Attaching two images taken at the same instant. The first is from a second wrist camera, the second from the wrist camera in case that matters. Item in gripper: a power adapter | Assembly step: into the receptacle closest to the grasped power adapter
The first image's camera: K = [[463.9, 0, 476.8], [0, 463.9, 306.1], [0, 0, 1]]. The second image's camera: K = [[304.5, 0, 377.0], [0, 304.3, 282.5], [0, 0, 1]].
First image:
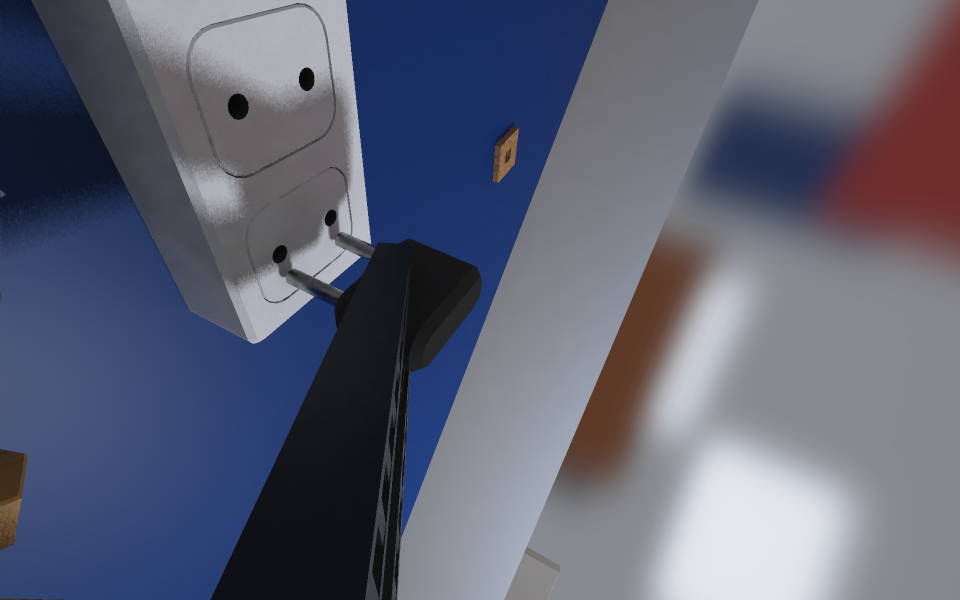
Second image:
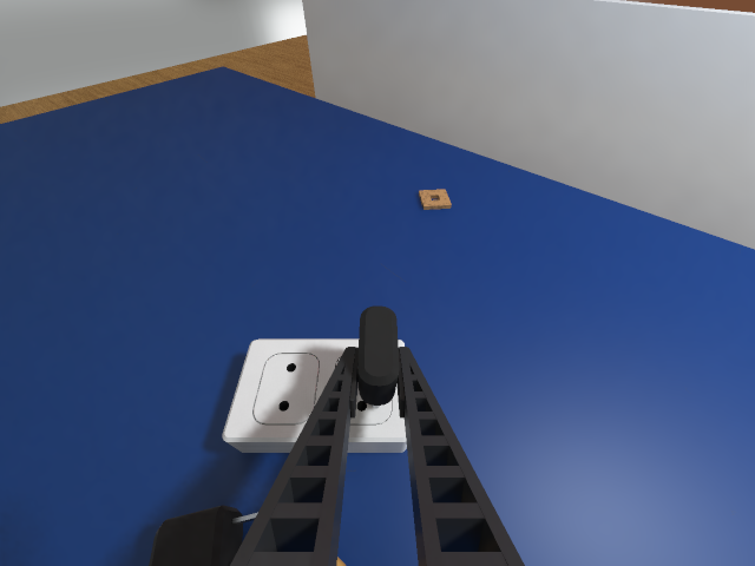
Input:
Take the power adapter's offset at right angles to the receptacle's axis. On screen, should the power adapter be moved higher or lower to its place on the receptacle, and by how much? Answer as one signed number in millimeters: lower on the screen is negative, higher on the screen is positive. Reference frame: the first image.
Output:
+4 mm

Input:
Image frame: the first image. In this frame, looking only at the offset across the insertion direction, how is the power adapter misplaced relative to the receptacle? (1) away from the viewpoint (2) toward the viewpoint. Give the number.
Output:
1
